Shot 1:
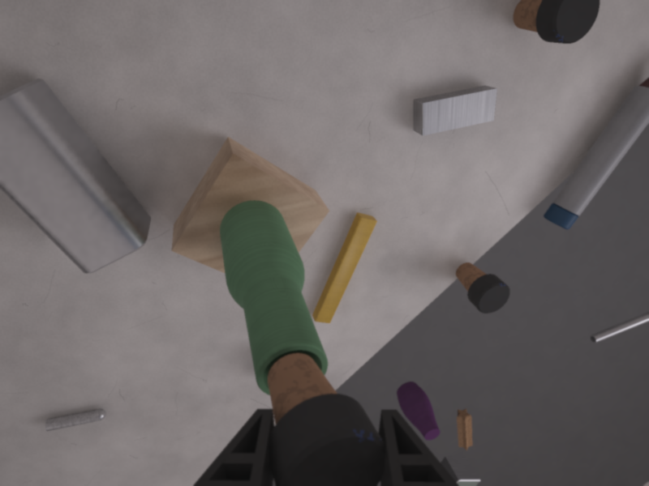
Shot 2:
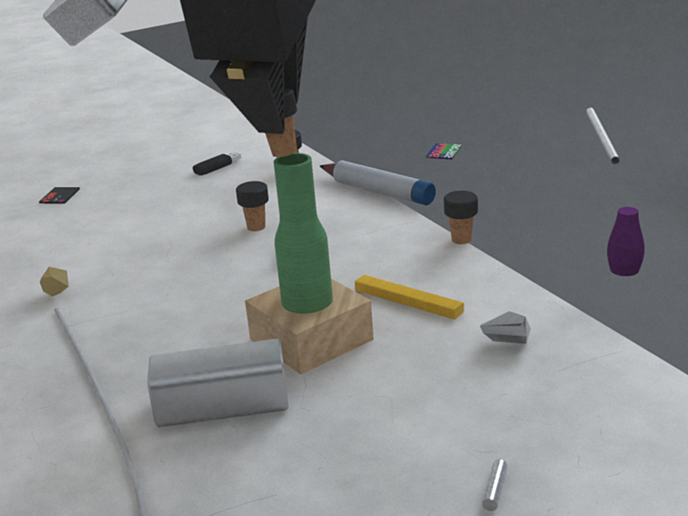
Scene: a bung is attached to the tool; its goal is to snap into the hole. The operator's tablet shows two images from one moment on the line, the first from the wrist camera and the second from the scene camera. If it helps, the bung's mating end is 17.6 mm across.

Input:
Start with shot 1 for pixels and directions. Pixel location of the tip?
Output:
(292,374)

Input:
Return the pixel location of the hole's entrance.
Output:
(293,372)

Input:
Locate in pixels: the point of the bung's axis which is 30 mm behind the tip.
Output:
(329,461)

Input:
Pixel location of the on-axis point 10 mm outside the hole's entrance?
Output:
(300,399)

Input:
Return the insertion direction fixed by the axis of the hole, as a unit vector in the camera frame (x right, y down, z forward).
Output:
[-0.28, -0.48, 0.83]

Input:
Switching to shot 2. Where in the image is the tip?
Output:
(284,153)

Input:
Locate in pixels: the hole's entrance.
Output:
(292,159)

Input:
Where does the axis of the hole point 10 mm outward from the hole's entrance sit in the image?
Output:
(290,143)

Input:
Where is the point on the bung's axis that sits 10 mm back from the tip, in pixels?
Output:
(281,136)

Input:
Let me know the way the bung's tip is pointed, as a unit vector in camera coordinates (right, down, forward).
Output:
[0.19, 0.92, 0.35]

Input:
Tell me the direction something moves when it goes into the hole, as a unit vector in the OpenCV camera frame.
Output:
[0.08, 0.89, 0.45]

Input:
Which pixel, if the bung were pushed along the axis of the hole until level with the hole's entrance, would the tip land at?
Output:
(285,159)

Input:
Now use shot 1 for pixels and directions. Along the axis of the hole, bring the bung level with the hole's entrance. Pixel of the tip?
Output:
(289,364)

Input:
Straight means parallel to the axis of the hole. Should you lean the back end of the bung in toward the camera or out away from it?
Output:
away

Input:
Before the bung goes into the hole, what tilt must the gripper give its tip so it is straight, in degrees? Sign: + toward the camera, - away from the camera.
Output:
+8°

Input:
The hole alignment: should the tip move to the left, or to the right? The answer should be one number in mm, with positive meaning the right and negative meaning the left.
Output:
+0.3

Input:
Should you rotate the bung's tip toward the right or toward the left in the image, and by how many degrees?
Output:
Toward the right, 5°

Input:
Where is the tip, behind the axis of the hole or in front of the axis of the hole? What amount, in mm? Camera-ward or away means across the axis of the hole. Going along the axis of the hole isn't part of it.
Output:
in front, 4.0 mm
